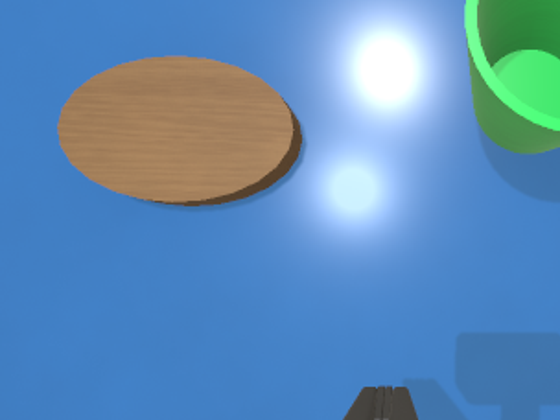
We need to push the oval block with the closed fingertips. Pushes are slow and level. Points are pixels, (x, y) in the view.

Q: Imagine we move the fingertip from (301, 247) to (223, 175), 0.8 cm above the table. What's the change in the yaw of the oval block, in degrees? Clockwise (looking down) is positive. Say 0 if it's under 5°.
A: 0
